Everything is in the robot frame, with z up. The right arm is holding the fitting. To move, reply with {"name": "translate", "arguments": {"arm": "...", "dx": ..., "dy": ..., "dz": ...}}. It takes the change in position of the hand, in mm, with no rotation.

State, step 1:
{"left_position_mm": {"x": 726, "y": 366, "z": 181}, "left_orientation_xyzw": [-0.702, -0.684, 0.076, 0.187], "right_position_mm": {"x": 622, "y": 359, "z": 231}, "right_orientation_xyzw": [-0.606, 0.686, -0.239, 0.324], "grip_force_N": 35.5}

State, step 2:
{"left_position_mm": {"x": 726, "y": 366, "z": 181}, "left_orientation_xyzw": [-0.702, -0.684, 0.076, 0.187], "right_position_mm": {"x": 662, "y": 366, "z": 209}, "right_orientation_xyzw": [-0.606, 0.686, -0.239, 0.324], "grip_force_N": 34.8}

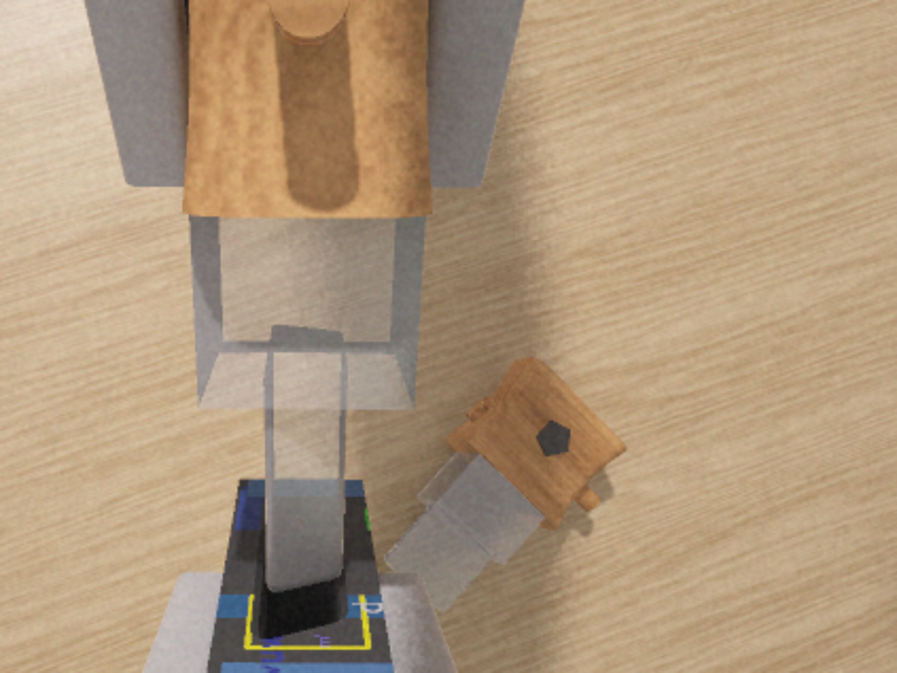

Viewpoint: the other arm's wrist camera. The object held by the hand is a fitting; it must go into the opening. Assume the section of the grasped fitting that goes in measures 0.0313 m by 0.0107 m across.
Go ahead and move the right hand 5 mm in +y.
{"name": "translate", "arguments": {"arm": "right", "dx": 0, "dy": 5, "dz": 0}}

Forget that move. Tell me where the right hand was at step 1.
{"x": 622, "y": 359, "z": 231}
